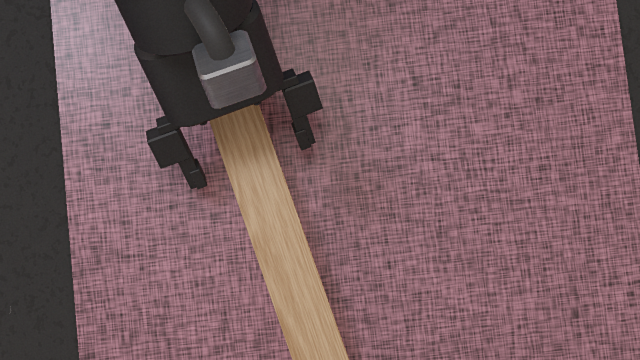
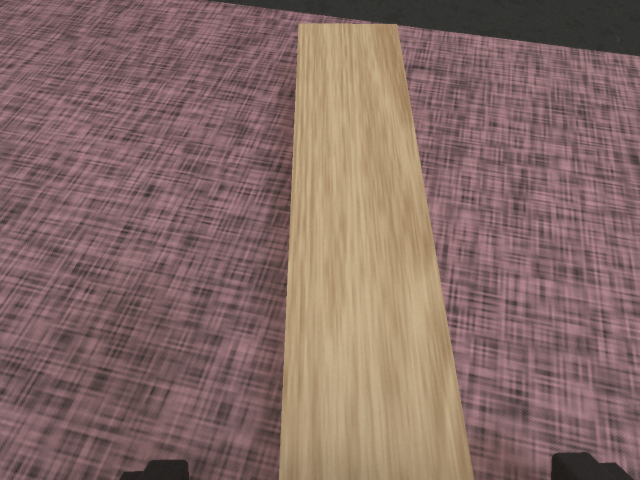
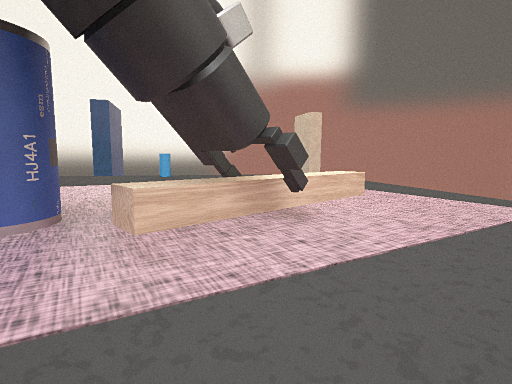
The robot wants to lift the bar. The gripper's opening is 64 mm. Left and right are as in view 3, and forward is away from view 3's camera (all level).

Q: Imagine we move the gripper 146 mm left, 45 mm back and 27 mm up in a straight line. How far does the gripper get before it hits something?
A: About 31 mm
